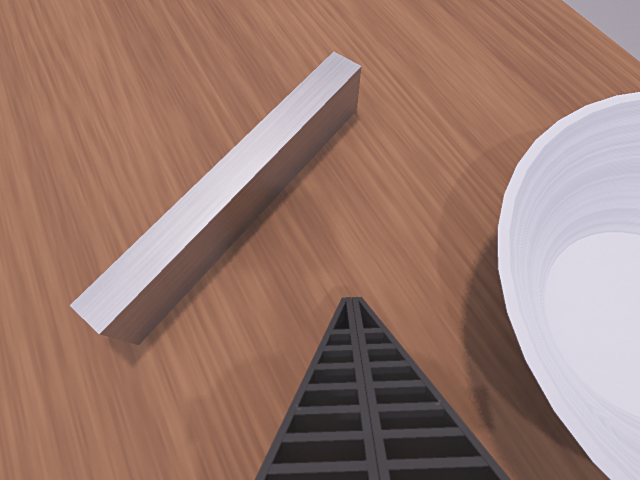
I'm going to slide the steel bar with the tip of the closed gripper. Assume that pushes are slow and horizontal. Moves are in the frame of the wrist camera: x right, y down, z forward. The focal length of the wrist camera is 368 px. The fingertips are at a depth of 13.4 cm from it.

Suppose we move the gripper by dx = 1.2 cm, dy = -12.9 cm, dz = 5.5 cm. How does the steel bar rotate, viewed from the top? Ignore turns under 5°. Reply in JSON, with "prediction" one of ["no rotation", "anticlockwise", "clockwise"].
{"prediction": "no rotation"}

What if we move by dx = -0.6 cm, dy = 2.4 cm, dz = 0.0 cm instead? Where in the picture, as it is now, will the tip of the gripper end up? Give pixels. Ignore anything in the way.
[335, 377]

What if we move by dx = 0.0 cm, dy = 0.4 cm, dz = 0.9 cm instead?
[349, 316]

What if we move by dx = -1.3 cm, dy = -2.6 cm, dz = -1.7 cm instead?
[314, 240]

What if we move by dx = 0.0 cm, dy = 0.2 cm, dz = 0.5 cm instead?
[350, 314]

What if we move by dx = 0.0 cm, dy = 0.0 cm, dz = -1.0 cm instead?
[354, 317]
